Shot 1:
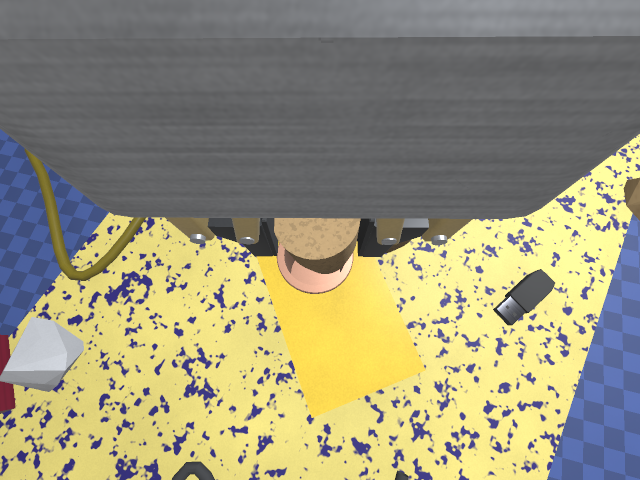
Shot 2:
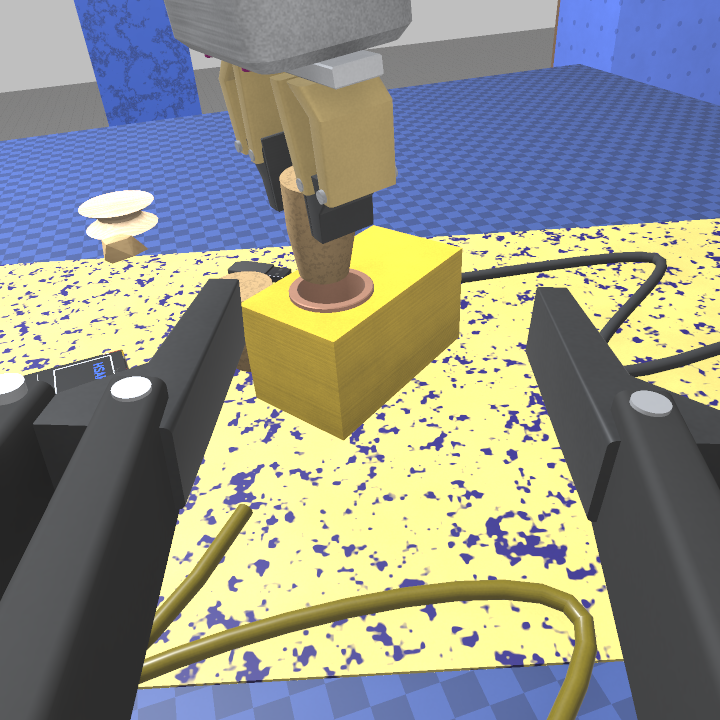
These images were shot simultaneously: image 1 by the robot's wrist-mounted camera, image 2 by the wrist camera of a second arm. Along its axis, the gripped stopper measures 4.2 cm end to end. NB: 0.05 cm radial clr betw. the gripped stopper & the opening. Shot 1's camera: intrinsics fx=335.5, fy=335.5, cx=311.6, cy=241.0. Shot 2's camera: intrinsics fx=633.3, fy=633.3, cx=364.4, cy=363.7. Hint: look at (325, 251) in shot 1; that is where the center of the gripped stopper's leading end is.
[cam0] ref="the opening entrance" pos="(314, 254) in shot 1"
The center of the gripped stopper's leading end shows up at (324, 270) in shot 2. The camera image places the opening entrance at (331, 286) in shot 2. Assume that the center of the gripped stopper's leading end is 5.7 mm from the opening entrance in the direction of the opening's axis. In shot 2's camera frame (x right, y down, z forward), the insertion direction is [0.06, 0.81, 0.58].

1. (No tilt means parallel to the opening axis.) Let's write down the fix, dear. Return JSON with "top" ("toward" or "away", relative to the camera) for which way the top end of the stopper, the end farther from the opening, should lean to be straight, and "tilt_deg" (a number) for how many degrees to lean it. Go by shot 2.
{"top": "away", "tilt_deg": 5}

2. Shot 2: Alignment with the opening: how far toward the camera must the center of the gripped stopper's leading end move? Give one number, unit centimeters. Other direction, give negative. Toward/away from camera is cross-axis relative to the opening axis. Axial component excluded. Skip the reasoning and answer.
+0.43

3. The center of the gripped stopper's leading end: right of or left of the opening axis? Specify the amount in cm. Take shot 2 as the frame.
0.23 cm left

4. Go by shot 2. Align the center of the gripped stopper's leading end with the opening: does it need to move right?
Yes

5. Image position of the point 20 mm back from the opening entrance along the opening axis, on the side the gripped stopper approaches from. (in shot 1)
(314, 242)

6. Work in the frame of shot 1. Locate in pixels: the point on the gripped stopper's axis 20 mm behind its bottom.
(321, 237)

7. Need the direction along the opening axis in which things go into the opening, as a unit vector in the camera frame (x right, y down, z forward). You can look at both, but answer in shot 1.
[0.02, 0.30, 0.95]

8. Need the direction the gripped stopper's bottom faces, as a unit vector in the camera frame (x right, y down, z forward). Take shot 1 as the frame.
[0.12, 0.30, 0.95]

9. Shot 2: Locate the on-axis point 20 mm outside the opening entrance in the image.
(326, 243)

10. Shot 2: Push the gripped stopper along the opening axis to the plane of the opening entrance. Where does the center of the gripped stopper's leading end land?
(325, 282)

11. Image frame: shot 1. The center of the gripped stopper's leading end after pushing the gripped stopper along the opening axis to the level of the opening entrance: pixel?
(325, 254)
